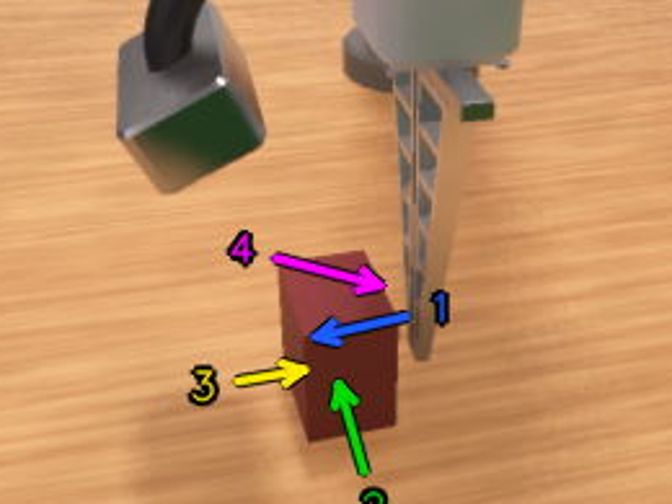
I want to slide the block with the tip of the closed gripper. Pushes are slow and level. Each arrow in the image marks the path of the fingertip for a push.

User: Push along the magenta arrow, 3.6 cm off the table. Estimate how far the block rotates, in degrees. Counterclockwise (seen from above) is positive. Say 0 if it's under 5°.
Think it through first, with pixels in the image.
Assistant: The push goes from (276, 258) to (380, 285).
In the image, it goes mostly right.
The center of mass is at (336, 344). Projected to the push's height, it's at (336, 315).
The push's line passes above the center of mass.
Pushing right, above the center of mass, turns it clockwise.
Answer: -33
